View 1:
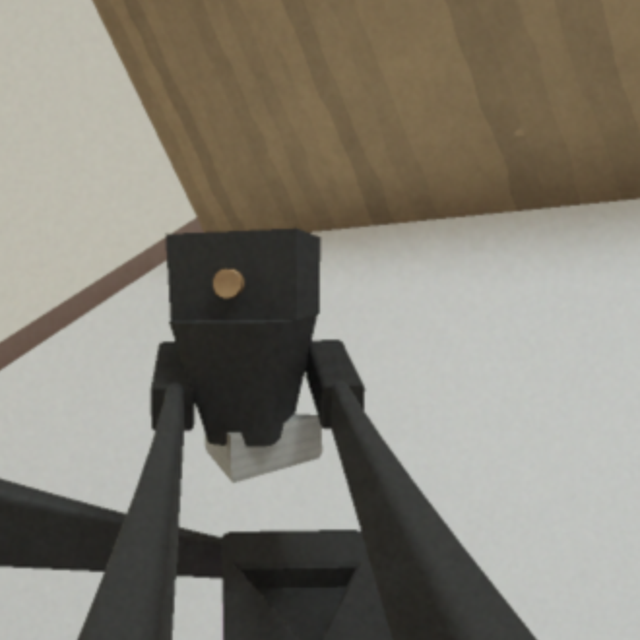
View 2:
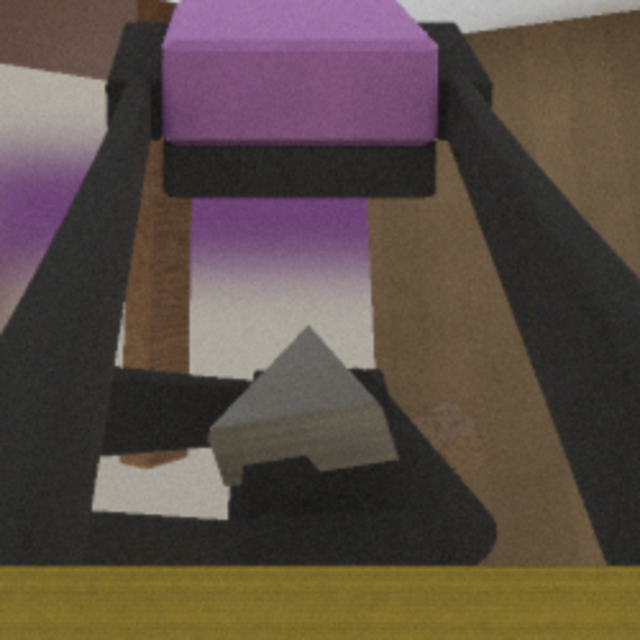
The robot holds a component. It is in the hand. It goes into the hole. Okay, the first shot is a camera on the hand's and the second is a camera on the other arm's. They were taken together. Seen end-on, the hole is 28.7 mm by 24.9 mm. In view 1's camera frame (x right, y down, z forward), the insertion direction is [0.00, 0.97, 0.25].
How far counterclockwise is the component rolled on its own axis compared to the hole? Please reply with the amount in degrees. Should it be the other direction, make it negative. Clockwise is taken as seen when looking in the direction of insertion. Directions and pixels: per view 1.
-18

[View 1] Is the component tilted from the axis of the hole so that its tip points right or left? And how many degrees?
3 degrees right

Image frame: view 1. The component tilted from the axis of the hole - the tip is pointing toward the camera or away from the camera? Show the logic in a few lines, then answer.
If it were straight, the component would be seen about 58° from end-on
It's seen about 76° from end-on
Its rear end leans 76 - 58 = 18° away from the camera, so its tip points toward the camera
=> Toward
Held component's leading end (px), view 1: (252, 463)
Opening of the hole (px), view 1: (302, 590)
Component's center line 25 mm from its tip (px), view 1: (250, 349)
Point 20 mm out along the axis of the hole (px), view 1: (305, 515)
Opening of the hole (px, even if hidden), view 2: (293, 153)
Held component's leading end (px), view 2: (297, 381)
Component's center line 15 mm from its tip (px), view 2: (325, 465)
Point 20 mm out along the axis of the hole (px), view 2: (292, 265)
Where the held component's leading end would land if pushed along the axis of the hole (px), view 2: (298, 180)
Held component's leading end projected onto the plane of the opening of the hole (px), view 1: (251, 590)

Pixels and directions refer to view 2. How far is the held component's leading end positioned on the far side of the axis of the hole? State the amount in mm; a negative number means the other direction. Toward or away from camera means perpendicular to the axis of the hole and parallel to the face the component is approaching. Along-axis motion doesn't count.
-11.8

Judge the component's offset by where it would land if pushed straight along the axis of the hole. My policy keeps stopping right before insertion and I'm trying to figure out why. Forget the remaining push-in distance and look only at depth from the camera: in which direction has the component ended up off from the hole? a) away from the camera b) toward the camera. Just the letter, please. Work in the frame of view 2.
b
